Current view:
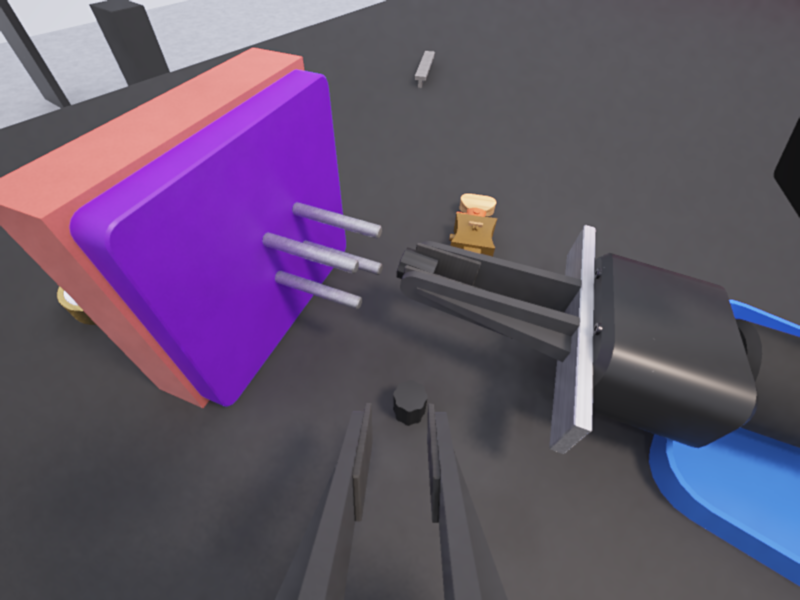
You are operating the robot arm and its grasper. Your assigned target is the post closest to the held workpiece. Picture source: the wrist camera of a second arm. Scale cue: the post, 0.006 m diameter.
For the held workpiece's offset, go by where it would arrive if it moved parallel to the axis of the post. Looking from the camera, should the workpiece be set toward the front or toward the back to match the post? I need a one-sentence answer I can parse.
It should be set toward the back.

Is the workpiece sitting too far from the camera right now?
No

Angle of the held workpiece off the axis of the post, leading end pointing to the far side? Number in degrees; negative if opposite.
-6

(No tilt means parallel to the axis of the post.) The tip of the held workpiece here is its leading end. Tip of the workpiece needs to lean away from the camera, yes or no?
Yes

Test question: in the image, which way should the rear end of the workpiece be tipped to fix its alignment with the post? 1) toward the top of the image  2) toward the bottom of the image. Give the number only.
1

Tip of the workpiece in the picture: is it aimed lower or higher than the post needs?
higher

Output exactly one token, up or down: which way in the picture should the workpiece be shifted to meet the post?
down

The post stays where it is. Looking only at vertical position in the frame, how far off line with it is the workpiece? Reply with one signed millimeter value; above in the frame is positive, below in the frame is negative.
+6.5 mm

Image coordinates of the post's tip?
(380,269)

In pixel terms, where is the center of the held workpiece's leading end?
(401,262)

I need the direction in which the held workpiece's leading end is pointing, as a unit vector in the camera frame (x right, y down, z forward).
[-0.93, -0.35, 0.11]

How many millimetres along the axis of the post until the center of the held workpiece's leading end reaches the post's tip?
10.0 mm

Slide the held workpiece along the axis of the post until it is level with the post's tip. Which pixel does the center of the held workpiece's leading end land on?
(382,256)

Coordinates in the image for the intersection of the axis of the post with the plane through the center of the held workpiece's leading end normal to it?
(399,275)

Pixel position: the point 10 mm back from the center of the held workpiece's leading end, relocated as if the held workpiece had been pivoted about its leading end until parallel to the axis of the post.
(421,268)
